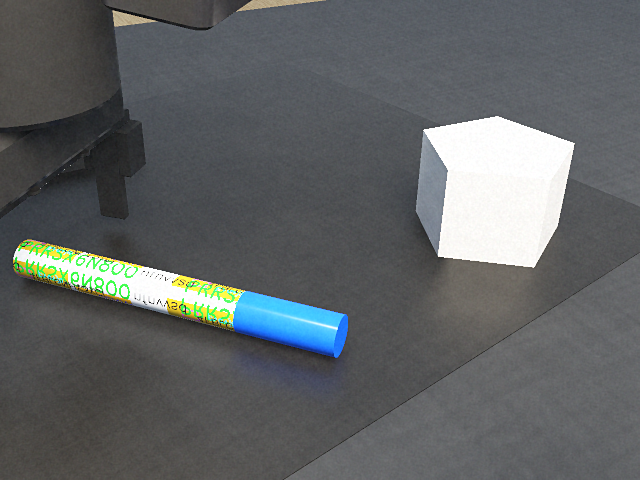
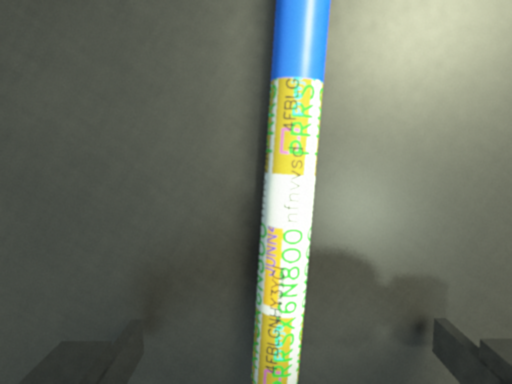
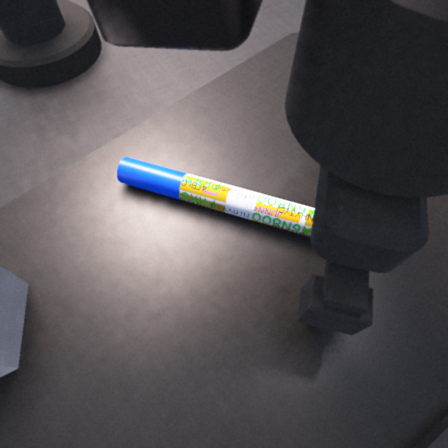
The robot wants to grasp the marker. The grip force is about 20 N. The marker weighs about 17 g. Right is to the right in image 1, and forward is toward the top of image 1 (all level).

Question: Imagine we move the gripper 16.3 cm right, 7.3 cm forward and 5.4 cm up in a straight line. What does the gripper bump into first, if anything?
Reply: Nothing
